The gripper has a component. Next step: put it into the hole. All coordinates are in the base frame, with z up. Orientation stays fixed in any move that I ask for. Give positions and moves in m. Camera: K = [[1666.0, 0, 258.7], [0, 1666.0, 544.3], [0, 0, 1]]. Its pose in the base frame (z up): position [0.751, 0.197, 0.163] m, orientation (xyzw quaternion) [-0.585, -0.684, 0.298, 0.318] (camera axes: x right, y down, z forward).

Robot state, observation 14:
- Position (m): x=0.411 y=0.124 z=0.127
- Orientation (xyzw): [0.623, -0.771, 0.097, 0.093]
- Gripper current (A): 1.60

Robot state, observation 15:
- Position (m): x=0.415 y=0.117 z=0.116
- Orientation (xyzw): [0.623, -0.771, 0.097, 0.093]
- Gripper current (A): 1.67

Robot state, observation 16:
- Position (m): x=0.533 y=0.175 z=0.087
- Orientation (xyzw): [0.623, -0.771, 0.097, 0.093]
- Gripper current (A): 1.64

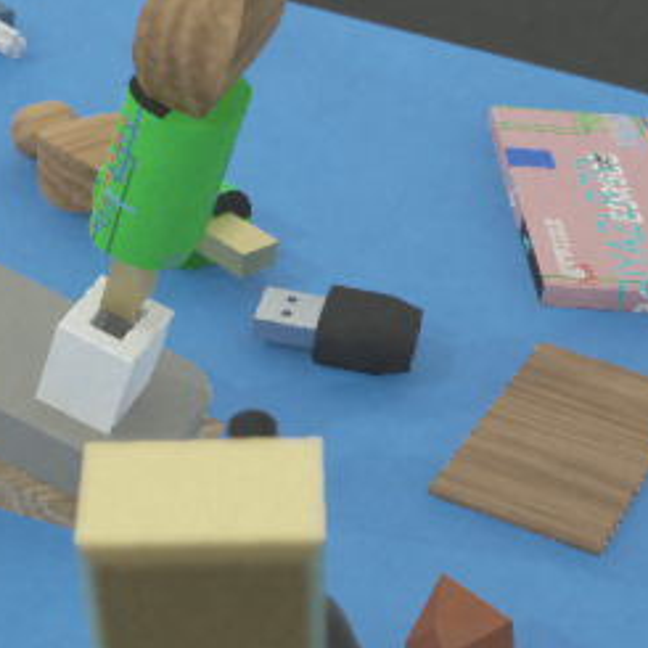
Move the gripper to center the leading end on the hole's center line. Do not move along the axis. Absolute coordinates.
x=0.536 y=0.175 z=0.087
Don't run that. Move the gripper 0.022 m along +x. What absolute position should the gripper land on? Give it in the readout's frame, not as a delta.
x=0.555 y=0.175 z=0.087
